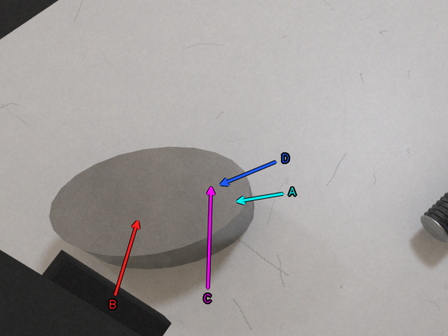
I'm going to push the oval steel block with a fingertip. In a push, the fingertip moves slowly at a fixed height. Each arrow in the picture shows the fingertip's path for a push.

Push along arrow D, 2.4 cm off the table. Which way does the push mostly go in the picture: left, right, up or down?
left

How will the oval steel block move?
It slides along with almost no turn.
